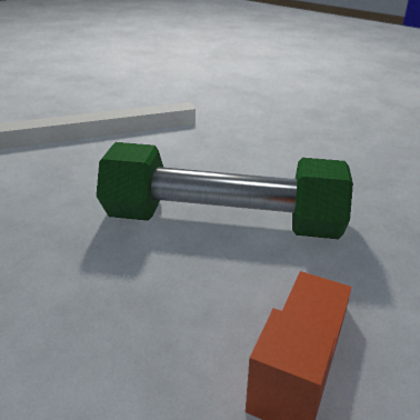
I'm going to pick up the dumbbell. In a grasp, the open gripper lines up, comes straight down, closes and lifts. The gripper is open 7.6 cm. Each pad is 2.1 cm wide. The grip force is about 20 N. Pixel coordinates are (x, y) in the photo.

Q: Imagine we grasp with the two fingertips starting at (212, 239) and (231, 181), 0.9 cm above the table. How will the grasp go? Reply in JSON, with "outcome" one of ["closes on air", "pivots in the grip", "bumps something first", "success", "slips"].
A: {"outcome": "success"}
